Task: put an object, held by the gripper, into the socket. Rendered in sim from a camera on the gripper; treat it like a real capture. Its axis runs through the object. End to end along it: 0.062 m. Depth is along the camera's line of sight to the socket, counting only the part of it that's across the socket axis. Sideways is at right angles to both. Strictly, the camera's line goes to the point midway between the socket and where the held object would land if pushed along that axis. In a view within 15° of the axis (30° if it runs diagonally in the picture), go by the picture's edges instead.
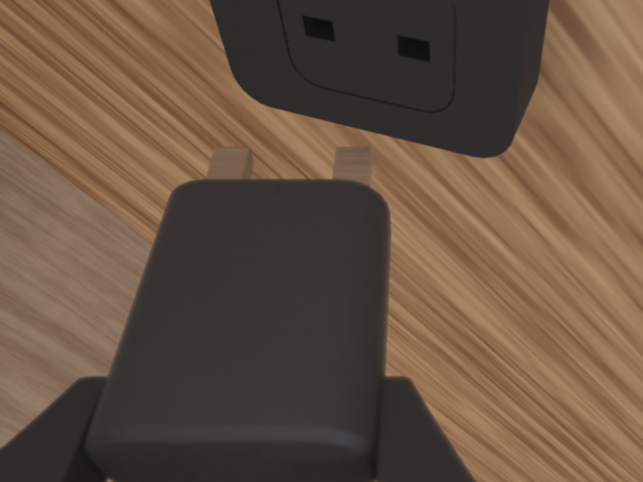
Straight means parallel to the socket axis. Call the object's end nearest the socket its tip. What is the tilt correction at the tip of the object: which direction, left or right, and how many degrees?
Right, 15°
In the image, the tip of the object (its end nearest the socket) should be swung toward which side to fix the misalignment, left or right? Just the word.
right
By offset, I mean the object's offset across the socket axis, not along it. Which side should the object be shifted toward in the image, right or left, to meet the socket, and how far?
Left, 2 mm
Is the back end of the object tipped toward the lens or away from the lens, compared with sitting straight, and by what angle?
Toward the lens, 15°
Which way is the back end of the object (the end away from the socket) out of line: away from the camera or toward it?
Toward it
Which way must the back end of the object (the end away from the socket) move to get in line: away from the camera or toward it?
Away from the camera
